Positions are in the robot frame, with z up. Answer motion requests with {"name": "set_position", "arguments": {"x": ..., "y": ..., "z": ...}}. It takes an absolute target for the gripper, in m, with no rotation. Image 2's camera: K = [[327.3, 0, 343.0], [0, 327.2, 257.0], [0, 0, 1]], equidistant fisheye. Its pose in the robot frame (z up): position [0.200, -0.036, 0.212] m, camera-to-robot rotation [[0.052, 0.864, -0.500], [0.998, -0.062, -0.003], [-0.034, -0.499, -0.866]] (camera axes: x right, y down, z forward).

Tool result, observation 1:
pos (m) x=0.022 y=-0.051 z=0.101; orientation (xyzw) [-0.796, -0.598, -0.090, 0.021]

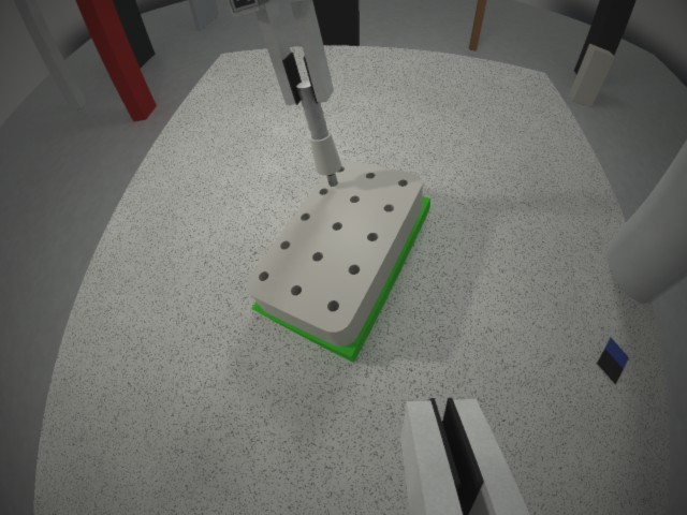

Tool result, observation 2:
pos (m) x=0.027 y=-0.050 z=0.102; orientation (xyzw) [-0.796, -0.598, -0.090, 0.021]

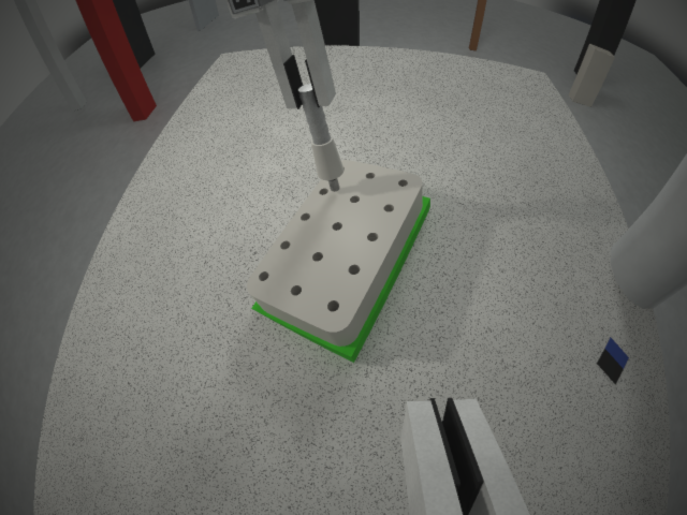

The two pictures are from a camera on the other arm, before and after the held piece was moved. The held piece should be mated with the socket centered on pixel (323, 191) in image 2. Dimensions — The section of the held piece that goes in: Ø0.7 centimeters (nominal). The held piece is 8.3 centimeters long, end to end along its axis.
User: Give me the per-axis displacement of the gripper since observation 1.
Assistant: x=0.005 y=0.001 z=0.001
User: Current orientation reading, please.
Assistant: [-0.796, -0.598, -0.090, 0.021]
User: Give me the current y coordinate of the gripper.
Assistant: -0.050 m
